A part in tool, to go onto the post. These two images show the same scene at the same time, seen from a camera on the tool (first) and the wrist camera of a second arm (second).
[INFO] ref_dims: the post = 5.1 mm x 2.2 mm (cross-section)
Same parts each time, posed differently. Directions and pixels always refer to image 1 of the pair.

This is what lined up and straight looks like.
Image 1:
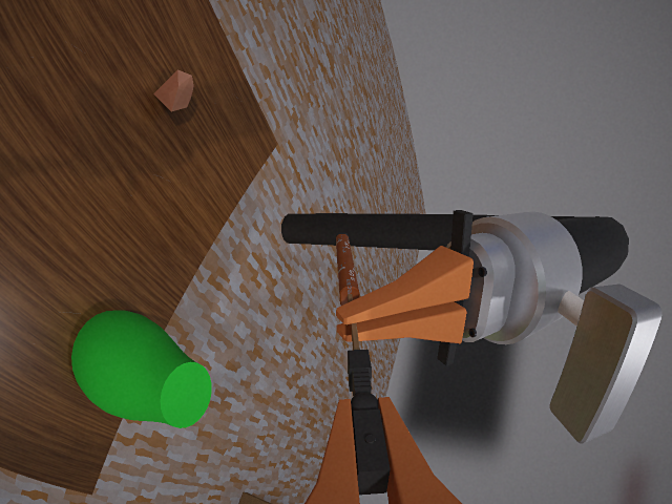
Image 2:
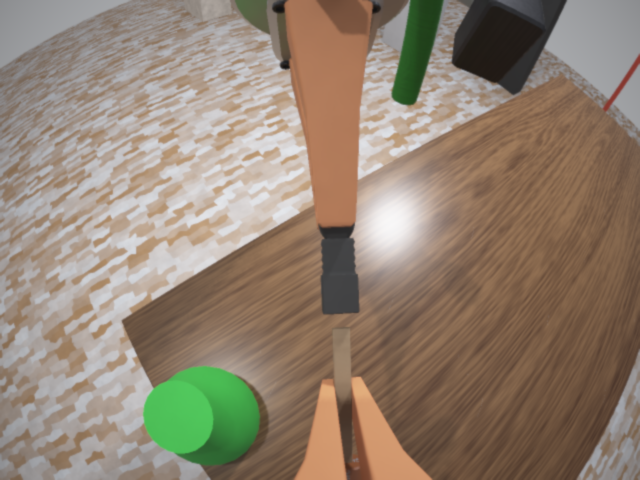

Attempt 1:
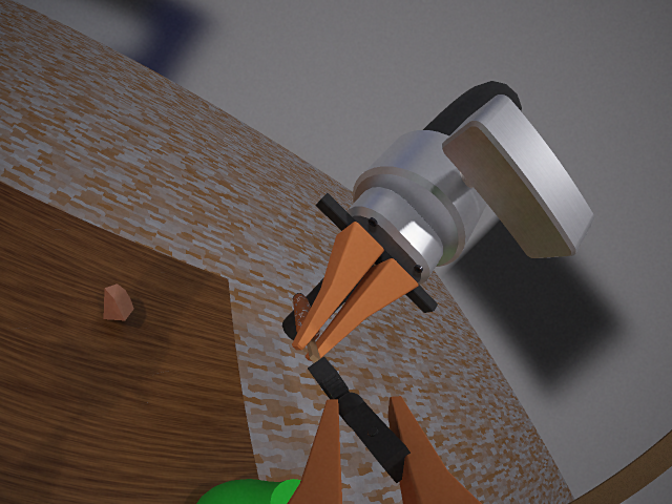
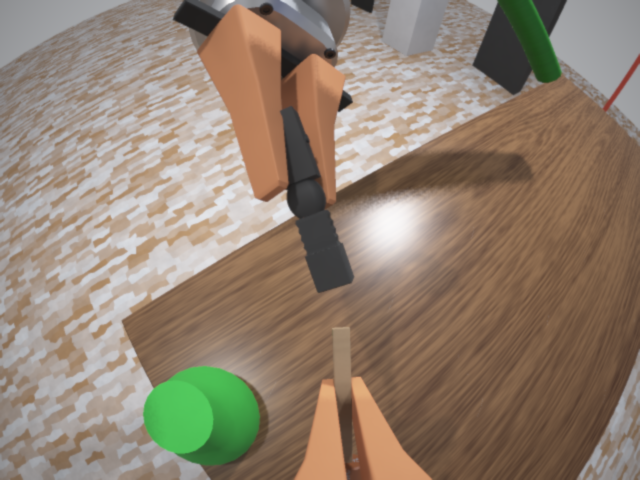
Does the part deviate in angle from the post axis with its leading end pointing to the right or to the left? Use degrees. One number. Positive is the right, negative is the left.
-12.8

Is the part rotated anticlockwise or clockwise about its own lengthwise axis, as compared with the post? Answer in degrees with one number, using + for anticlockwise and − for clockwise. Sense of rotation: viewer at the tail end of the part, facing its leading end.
-15.1

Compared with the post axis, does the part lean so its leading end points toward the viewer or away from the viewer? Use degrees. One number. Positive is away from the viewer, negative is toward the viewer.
-12.2

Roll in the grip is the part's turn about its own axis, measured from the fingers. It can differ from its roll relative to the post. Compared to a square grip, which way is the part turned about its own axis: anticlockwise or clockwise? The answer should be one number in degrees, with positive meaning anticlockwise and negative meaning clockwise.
26.9

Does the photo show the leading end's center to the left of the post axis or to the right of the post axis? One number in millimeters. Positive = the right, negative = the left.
1.2

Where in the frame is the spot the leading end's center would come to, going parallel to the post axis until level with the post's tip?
(318, 360)
